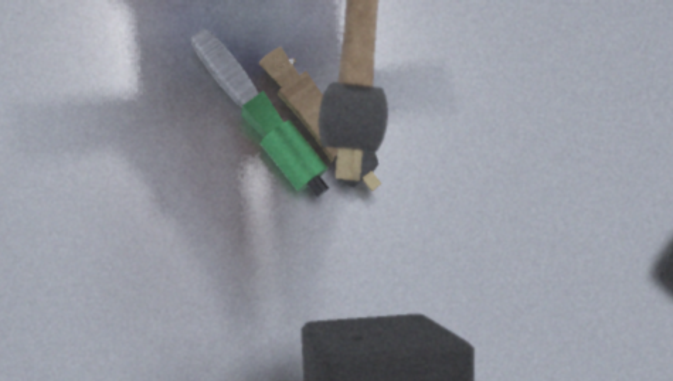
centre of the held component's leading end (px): x=346, y=179
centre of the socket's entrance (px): x=351, y=338
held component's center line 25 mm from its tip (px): x=360, y=15
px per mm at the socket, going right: 5.8
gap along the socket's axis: 27 mm
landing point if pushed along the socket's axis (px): x=353, y=340
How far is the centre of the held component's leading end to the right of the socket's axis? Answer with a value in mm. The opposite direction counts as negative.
0
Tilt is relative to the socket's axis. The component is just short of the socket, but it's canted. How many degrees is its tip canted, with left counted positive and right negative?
+7°
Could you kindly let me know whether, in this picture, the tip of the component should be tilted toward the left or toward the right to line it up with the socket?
The tip should be tilted toward the right.
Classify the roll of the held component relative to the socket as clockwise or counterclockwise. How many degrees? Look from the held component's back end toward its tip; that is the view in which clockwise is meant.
Hard to tell from this view: probably between 19° clockwise and 11° counterclockwise. A closer look or another angle would help.
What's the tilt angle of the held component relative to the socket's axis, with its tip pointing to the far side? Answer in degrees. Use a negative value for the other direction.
+1
